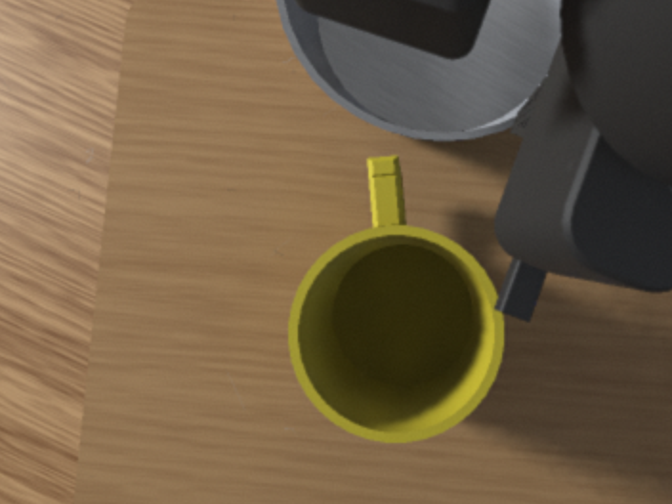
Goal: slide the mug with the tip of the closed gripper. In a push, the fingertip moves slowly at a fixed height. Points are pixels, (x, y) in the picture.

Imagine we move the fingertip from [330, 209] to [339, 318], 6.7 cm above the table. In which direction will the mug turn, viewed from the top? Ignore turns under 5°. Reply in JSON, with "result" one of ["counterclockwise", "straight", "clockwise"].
{"result": "counterclockwise"}
